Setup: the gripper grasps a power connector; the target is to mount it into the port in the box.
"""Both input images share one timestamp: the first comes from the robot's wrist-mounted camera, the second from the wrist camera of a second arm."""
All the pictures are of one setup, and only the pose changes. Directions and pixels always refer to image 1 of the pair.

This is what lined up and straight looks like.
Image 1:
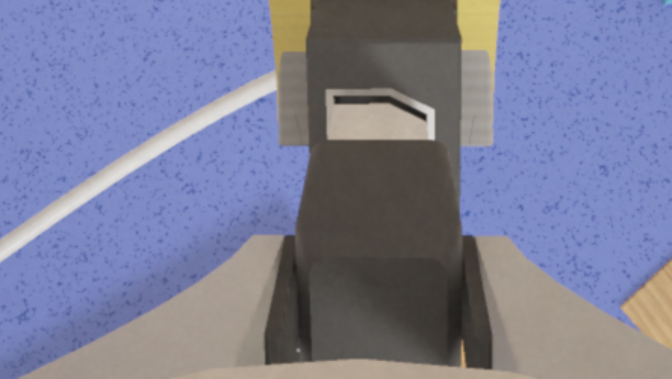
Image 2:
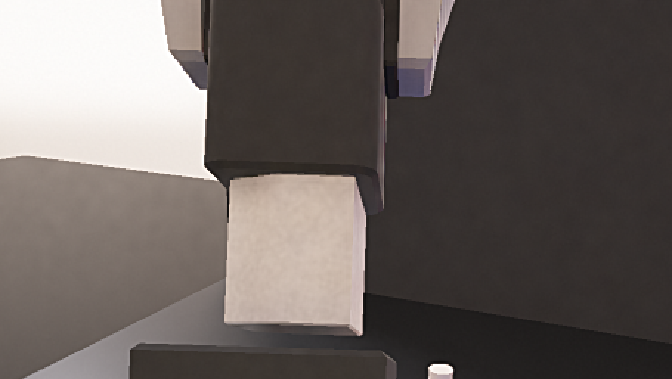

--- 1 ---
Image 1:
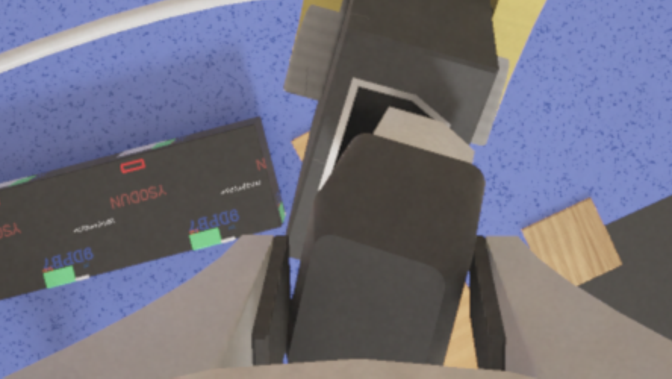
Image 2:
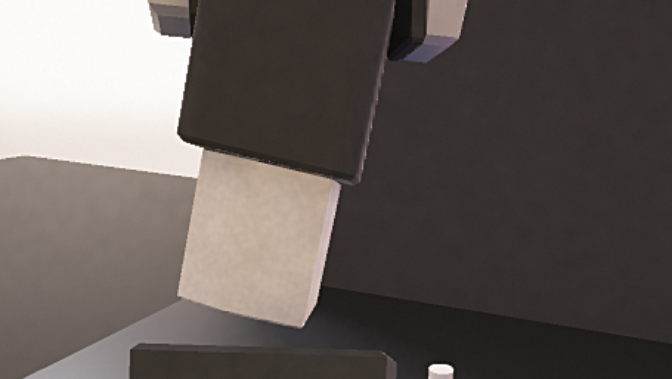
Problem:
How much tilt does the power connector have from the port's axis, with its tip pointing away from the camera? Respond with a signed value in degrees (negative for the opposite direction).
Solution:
14

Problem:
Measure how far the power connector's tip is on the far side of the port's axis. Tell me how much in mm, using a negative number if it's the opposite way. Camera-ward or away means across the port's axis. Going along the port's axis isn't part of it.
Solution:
0.8

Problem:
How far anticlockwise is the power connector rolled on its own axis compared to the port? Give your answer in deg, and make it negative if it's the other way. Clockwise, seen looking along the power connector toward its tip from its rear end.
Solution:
5

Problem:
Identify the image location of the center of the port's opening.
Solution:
(385, 149)

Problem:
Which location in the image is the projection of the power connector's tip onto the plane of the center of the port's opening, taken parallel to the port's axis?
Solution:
(420, 156)

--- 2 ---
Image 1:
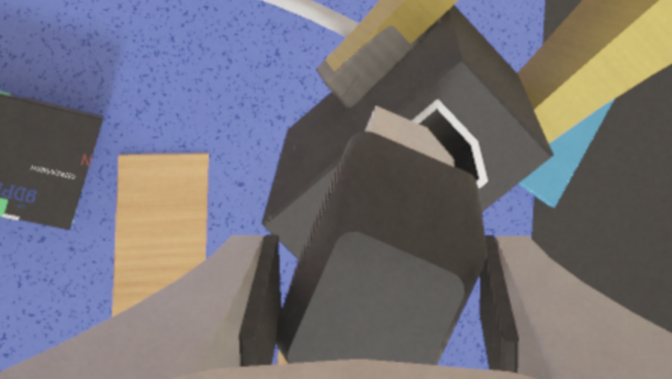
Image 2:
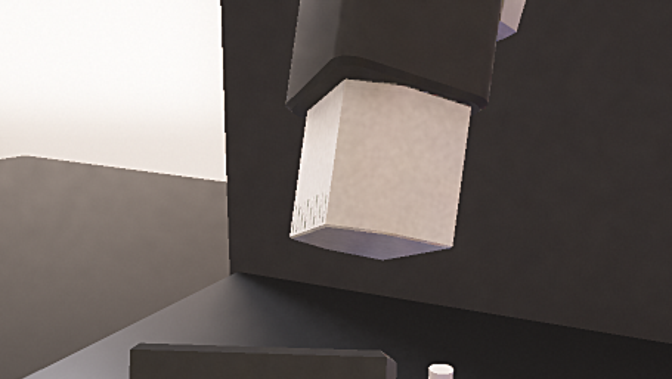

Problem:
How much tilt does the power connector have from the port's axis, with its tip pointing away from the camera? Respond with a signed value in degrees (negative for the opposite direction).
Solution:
5

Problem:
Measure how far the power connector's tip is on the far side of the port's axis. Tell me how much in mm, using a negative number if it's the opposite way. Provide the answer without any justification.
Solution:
-5.8

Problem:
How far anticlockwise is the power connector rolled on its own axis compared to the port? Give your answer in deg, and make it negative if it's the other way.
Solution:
25

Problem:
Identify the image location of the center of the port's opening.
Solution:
(420, 174)

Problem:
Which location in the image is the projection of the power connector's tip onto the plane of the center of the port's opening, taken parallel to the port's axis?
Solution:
(392, 144)

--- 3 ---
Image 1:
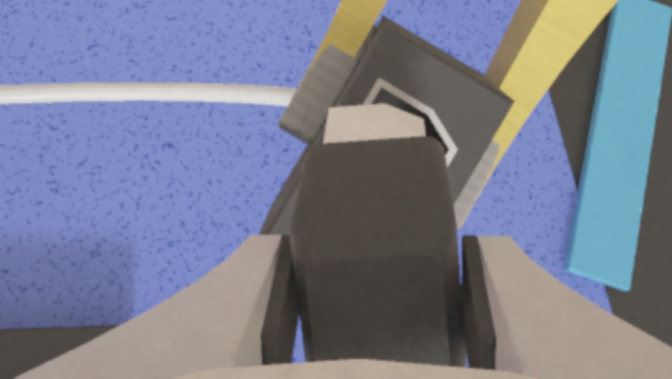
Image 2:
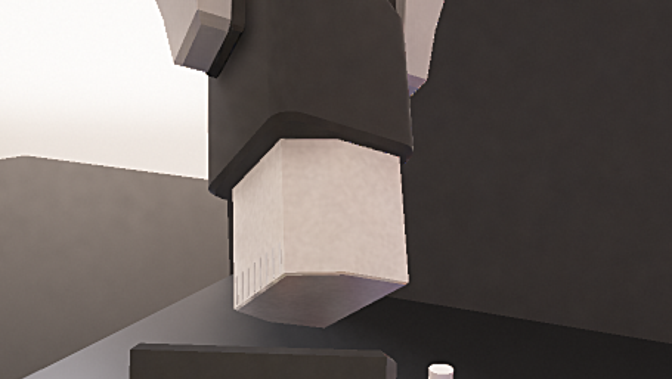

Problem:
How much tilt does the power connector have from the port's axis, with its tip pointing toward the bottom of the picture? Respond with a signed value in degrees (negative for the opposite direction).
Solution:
-13

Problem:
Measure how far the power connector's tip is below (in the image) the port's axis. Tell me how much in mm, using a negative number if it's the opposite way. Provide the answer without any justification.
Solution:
-1.3

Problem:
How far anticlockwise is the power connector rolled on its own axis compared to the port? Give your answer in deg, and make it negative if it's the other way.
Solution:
36

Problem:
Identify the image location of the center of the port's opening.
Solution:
(388, 164)

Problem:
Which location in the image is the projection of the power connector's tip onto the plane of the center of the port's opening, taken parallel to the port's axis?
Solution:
(380, 155)

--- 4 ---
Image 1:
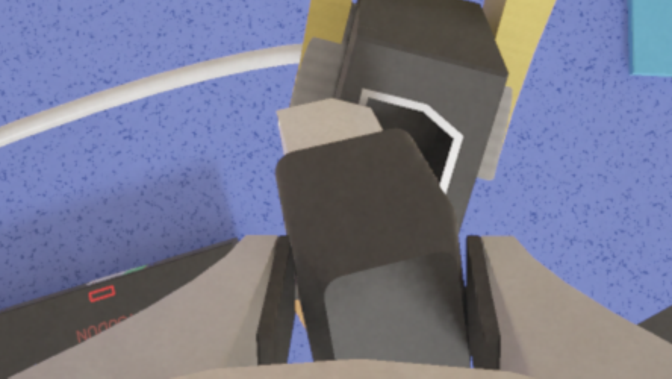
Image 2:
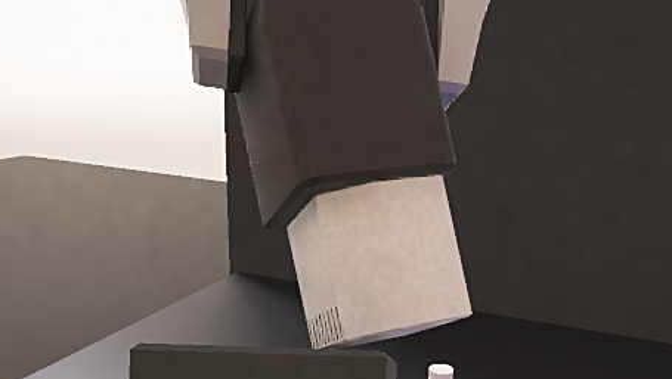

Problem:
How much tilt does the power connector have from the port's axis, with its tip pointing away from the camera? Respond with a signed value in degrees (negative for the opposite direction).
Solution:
-2

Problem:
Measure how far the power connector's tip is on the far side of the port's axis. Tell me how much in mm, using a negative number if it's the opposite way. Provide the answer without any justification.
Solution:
-1.9

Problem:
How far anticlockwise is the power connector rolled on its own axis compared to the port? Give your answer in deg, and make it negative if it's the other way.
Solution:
23

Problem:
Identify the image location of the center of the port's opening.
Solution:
(397, 167)

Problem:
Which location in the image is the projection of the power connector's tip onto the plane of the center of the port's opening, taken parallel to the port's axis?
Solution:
(332, 151)
